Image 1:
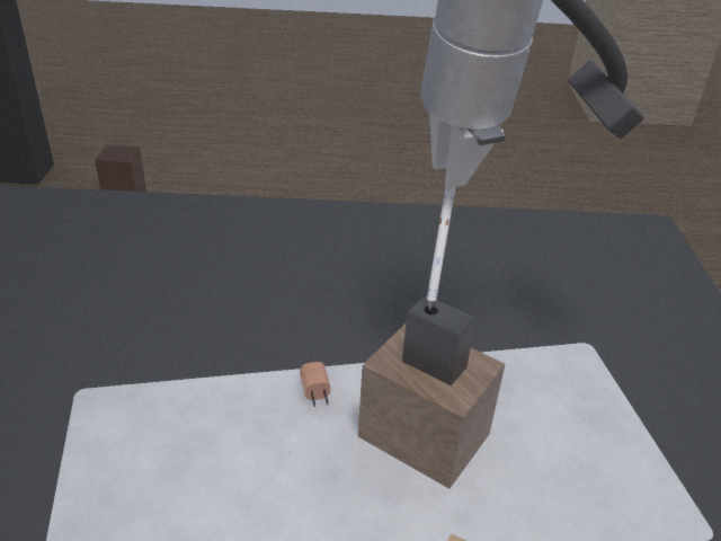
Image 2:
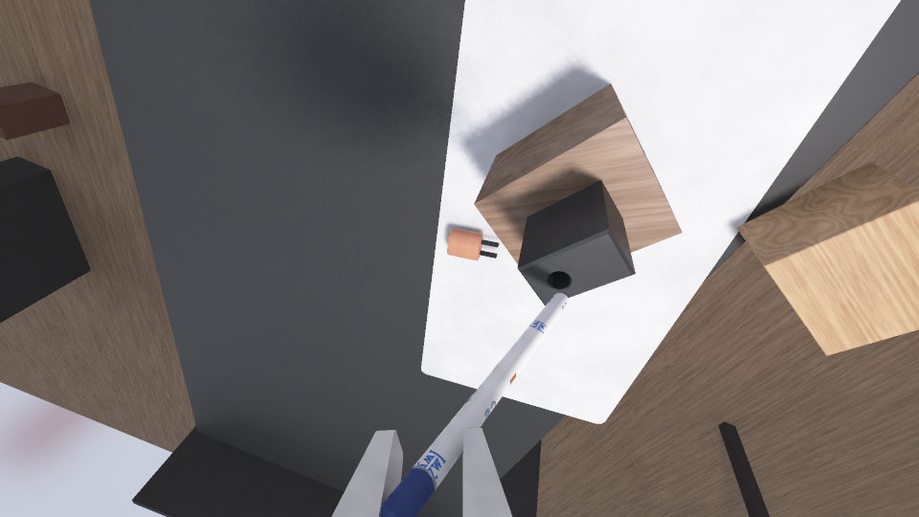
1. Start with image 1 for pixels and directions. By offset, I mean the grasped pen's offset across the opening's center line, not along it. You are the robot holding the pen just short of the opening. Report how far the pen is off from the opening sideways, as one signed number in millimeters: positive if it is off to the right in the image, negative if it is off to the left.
-1 mm

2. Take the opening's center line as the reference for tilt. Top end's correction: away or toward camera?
toward

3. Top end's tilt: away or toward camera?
away

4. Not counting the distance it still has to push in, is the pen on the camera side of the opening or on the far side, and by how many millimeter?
On the camera side, 6 mm.

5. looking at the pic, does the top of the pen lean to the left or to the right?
right

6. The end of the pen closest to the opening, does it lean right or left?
It leans left.

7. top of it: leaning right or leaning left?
right
